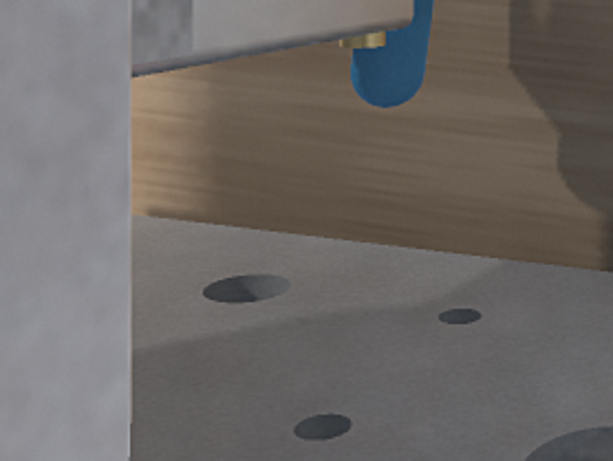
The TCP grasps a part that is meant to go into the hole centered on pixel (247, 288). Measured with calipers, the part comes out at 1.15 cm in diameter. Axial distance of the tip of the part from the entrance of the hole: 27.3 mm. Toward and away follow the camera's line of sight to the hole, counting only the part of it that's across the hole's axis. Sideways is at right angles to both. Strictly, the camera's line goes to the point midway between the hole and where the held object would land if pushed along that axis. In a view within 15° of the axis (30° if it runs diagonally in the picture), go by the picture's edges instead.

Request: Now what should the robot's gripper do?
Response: Tilt the part's back end 3.6° left and 4.7° away from the camera, pivoting on its tip. Shift the part 18.5 mm left and 2.1 mm toward the camera. Then slide it straight in.
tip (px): [383, 105]
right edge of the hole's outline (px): [291, 285]
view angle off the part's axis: 75.3°
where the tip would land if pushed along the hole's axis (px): [374, 274]
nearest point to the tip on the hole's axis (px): [257, 110]
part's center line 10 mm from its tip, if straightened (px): [386, 44]
